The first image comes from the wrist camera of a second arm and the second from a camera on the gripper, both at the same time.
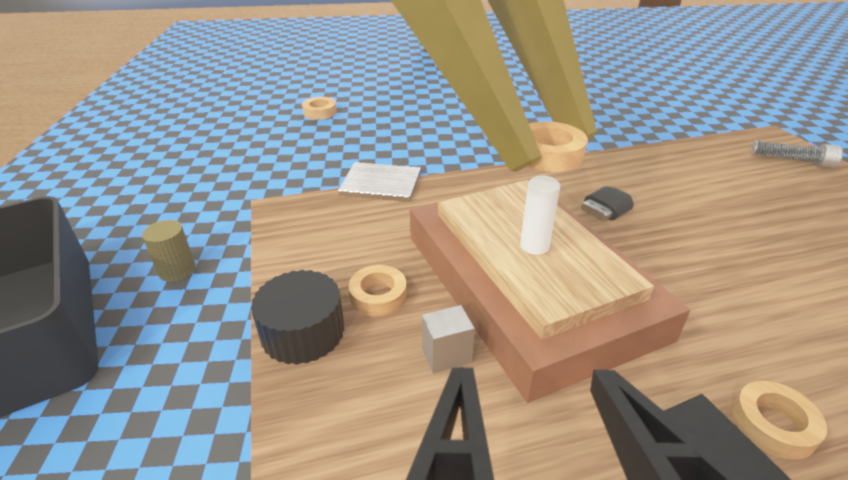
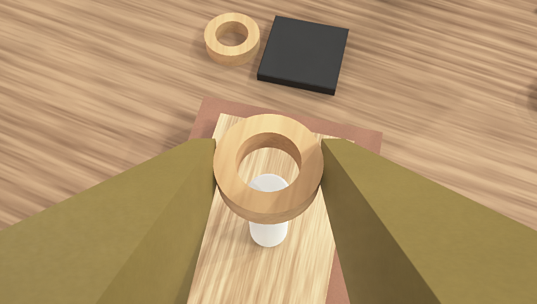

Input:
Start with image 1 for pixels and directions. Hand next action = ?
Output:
It's lined up and straight, so slide it straight on.
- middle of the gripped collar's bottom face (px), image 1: [548, 155]
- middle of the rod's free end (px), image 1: [544, 182]
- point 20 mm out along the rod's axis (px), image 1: [550, 146]
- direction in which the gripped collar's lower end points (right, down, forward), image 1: [0.01, 0.80, 0.60]
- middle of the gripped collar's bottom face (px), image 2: [268, 175]
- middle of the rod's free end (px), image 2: [268, 193]
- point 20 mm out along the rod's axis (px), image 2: [268, 168]
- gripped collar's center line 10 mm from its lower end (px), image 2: [268, 161]
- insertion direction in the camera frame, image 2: [0.00, 0.45, 0.89]
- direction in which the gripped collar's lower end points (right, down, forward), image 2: [0.00, 0.45, 0.89]
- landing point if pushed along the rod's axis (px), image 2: [268, 193]
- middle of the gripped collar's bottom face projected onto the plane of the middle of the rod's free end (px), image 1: [544, 182]
